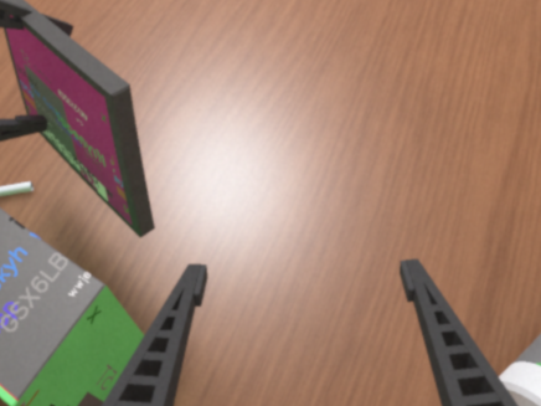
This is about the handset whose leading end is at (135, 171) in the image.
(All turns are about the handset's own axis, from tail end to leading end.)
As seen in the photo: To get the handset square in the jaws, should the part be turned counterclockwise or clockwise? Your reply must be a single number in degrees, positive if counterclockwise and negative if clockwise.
-30.9

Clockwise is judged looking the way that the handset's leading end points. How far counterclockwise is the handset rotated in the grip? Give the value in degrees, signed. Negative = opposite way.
-30.9

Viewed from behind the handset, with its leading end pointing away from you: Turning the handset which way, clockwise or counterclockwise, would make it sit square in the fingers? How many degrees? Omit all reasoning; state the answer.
counterclockwise, 30.9 degrees

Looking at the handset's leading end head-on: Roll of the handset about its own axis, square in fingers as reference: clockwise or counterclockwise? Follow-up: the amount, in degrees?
counterclockwise, 30.9 degrees
